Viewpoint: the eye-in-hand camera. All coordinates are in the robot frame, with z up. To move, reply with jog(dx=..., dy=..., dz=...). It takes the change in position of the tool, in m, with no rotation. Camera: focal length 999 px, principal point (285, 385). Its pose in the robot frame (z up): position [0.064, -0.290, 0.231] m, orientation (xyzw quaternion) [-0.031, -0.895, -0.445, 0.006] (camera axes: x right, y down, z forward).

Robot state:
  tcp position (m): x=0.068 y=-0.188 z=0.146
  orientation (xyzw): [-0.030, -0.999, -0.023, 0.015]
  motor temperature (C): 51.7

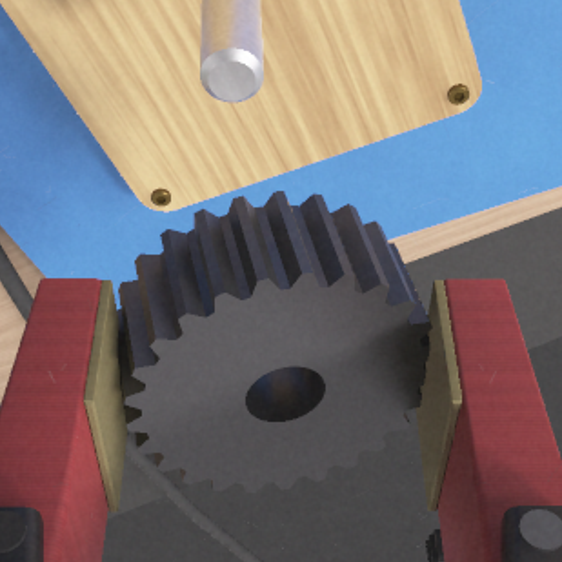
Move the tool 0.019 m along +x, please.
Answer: jog(dx=0.019, dy=0.000, dz=0.000)
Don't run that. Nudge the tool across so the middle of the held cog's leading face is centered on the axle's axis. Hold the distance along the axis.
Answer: jog(dx=0.003, dy=-0.014, dz=0.000)
